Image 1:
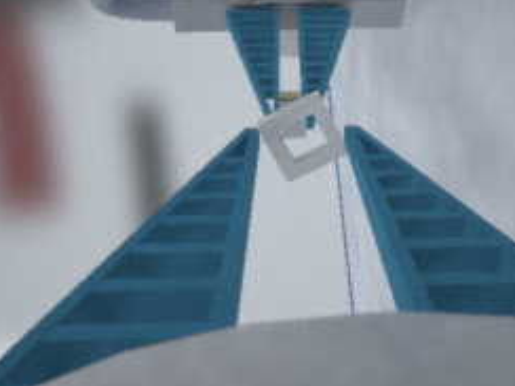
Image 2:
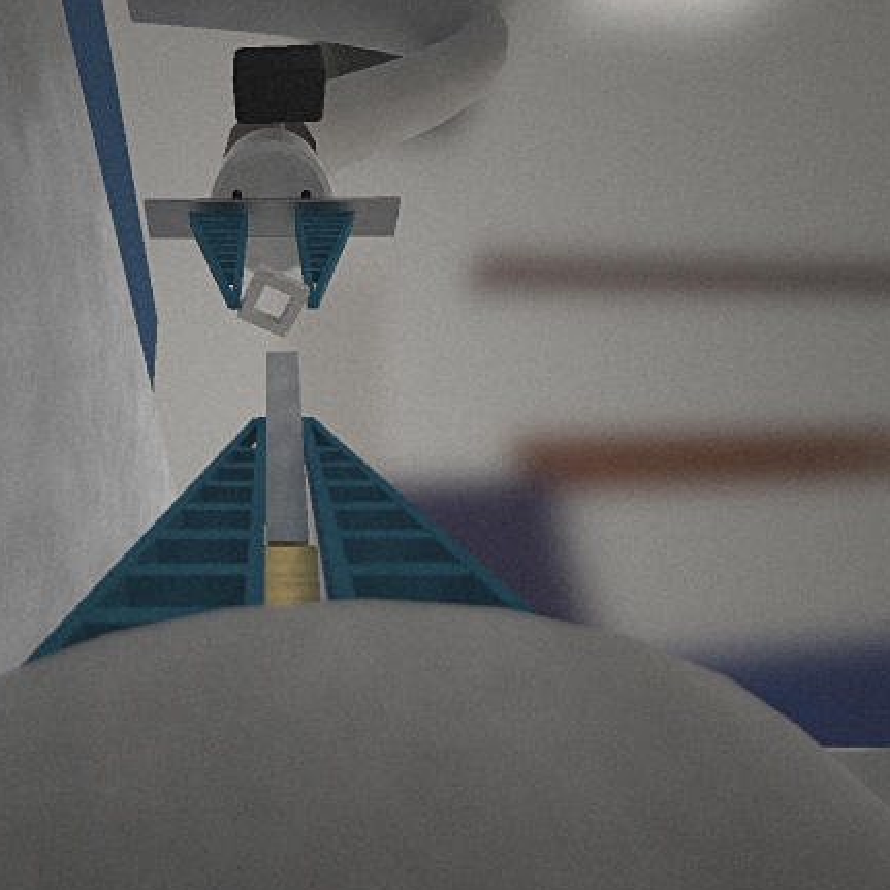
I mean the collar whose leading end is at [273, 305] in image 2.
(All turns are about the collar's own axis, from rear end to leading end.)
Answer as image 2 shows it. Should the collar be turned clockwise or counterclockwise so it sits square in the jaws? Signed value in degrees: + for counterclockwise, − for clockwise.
26.4
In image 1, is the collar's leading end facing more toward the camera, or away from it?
Away
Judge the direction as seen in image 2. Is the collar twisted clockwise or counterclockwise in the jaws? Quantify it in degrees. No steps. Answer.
Clockwise, 26.4 degrees
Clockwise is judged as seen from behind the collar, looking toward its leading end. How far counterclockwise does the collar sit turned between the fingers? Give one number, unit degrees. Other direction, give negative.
26.4
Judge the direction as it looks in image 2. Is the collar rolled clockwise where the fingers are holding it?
Yes
